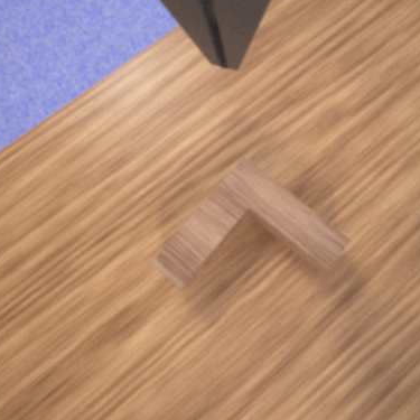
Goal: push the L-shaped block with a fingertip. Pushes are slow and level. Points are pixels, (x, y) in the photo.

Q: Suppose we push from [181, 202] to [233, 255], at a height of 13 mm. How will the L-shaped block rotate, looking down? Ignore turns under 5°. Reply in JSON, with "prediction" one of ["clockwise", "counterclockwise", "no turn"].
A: {"prediction": "counterclockwise"}
